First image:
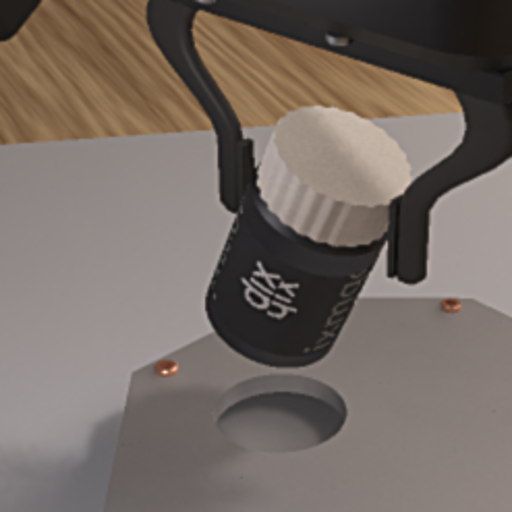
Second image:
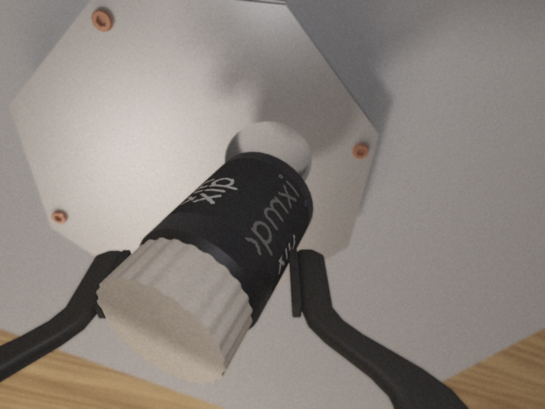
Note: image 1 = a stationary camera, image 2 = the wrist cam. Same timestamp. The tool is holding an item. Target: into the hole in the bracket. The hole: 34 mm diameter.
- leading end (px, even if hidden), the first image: (269, 320)
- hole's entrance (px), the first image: (280, 411)
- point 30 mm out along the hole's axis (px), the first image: (279, 311)
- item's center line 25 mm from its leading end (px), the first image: (301, 249)
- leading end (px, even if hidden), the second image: (266, 196)
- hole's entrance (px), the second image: (268, 162)
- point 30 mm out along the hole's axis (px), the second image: (267, 207)
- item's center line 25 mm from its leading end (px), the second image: (227, 245)
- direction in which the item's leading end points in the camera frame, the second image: [0.39, -0.54, 0.75]
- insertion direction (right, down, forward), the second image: [0.00, -0.57, 0.82]
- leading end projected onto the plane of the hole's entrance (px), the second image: (267, 153)
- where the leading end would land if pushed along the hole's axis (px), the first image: (271, 419)
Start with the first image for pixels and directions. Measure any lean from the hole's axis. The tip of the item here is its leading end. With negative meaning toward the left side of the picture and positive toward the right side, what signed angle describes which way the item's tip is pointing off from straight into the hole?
-18°
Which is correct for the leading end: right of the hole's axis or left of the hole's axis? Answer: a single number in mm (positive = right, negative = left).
-2.3
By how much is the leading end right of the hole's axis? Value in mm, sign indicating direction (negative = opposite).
-2.3
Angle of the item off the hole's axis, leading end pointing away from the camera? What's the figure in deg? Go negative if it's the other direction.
15
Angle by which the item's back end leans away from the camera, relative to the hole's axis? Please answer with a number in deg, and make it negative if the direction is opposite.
-15
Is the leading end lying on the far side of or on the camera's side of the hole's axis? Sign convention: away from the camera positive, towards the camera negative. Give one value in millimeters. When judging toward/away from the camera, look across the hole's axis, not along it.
-3.2
